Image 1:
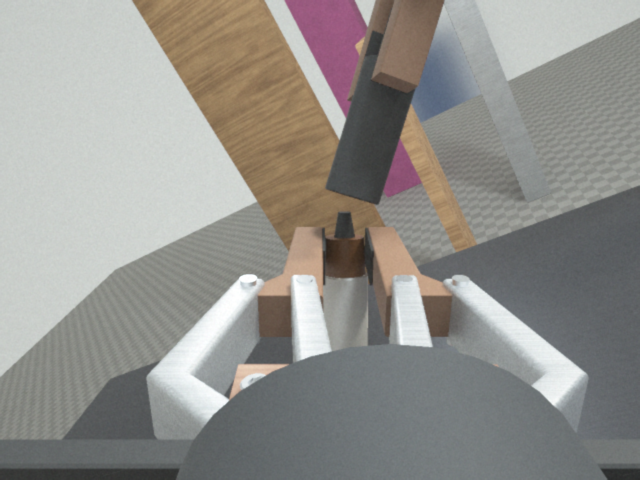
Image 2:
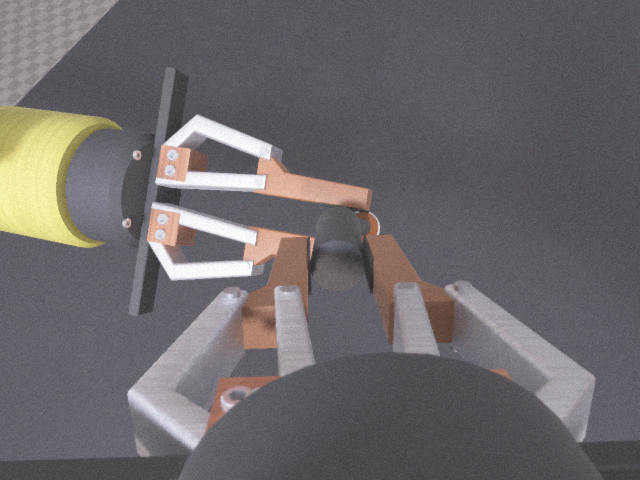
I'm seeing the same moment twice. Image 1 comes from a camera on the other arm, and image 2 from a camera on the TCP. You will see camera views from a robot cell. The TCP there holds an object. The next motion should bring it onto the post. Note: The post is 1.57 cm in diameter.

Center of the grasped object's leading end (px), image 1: (351, 197)
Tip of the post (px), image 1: (344, 212)
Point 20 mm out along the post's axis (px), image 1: (344, 156)
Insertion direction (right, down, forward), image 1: [0.02, 0.98, 0.18]
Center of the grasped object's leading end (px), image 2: (338, 227)
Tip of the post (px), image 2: (362, 226)
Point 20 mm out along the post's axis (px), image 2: (361, 226)
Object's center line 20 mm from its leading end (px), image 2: (338, 242)
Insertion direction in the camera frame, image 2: [0.09, -0.01, 1.00]
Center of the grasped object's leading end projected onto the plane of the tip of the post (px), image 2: (339, 227)
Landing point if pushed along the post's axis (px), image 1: (351, 215)

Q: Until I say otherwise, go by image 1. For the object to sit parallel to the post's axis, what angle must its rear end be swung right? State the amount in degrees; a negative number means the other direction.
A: -17.6

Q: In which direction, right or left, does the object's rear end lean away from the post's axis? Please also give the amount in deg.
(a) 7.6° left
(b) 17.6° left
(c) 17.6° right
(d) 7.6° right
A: c

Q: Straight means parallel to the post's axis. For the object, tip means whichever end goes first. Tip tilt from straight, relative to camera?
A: 6.5° toward the camera.

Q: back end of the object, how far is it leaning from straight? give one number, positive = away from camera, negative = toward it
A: +6.5°

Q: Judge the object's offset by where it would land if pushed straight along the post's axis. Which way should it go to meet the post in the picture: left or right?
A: Left

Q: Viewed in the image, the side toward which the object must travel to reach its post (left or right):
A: Left

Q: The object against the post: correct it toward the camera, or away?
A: away

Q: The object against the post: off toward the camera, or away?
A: toward the camera

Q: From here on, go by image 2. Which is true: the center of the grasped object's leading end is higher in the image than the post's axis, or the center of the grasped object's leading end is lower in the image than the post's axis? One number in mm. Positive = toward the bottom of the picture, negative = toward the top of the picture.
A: 0
